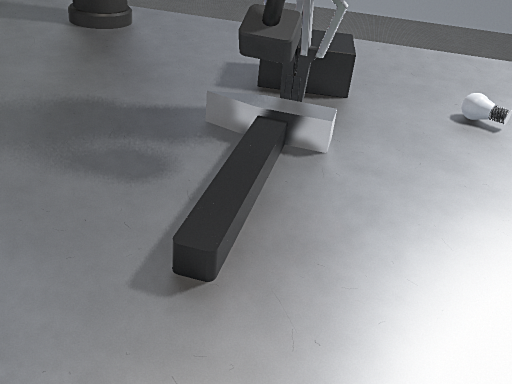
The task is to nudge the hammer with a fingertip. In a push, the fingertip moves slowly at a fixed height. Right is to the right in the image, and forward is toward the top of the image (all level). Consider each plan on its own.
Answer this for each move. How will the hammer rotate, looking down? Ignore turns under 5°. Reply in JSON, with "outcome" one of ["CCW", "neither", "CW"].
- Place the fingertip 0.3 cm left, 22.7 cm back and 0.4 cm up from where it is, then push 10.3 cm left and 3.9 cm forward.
{"outcome": "CW"}
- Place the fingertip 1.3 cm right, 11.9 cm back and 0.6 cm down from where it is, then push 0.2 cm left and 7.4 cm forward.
{"outcome": "CCW"}
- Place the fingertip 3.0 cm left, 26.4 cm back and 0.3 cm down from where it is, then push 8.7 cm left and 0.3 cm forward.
{"outcome": "CW"}
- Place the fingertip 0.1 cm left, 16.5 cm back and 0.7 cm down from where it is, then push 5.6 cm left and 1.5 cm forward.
{"outcome": "CW"}
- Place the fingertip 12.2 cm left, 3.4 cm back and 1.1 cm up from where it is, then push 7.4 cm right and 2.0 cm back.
{"outcome": "CW"}
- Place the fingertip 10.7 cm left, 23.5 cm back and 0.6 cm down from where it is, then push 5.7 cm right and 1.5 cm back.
{"outcome": "CCW"}
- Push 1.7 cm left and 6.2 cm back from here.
{"outcome": "neither"}
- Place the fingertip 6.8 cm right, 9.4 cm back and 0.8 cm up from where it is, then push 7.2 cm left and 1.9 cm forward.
{"outcome": "neither"}
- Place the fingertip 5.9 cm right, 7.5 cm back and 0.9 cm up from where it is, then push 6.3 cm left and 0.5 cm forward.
{"outcome": "neither"}
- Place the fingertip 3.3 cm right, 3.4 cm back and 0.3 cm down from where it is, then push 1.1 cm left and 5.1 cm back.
{"outcome": "CW"}
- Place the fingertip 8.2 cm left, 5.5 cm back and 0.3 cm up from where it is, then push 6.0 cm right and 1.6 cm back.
{"outcome": "neither"}
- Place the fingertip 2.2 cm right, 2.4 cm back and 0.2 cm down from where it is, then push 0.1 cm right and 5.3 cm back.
{"outcome": "CW"}
